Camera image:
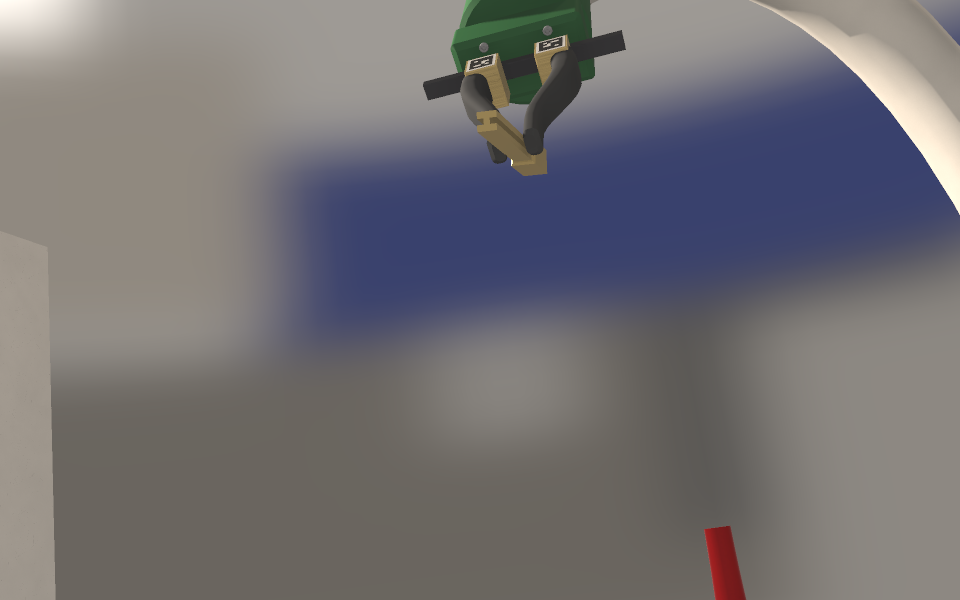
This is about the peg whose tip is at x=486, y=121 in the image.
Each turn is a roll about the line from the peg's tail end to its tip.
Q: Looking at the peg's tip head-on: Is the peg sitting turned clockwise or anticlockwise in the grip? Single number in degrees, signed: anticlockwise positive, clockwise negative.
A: -8
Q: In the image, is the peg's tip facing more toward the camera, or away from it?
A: toward
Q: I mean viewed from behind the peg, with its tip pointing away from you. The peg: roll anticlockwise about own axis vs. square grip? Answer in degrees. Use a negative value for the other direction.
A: +8
